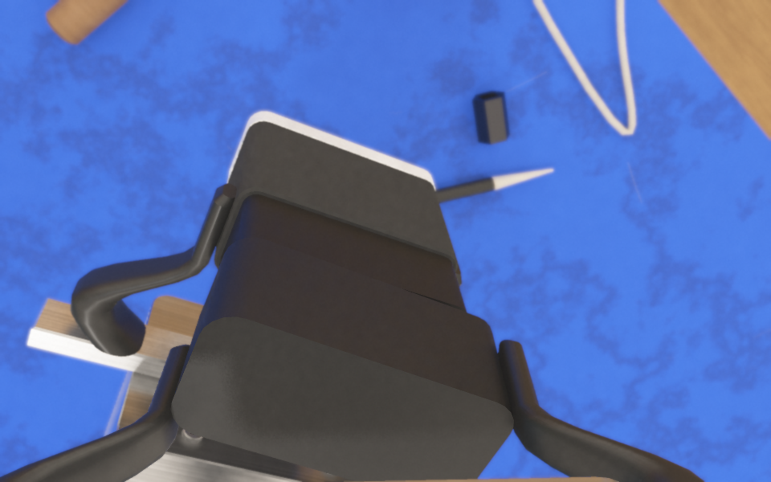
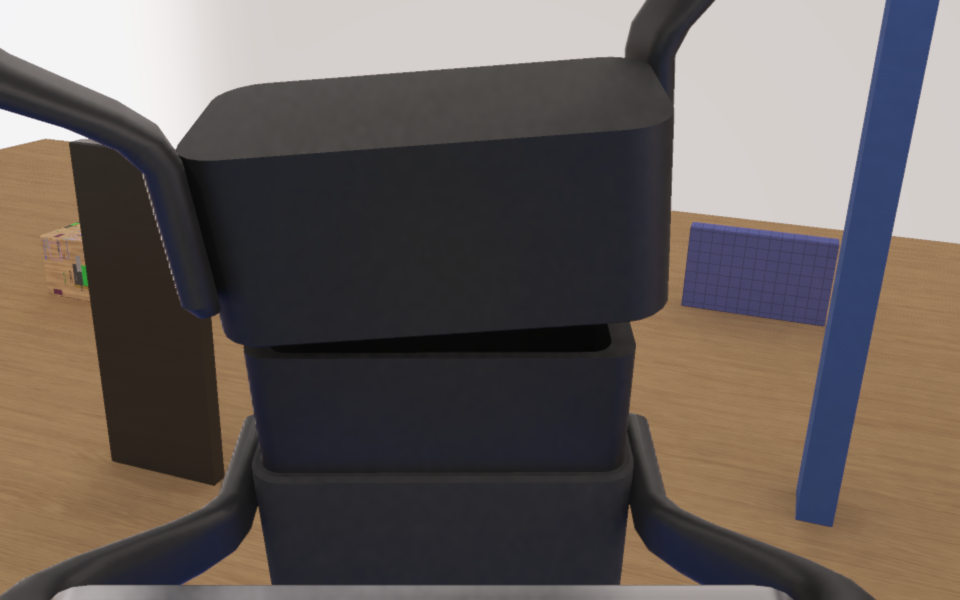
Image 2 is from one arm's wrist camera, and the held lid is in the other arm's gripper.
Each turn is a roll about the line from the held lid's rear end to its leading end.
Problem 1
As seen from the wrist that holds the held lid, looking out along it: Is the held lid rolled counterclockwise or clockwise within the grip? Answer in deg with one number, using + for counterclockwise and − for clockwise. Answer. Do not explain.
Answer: -24.6
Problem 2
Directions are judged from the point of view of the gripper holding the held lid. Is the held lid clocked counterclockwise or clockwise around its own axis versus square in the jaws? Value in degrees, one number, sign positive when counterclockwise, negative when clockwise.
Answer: -24.6
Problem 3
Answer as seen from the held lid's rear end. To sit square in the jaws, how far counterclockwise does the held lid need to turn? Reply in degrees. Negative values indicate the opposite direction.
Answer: 24.6
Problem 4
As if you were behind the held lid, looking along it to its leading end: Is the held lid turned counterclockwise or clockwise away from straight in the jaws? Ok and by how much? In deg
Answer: Clockwise, 24.6°
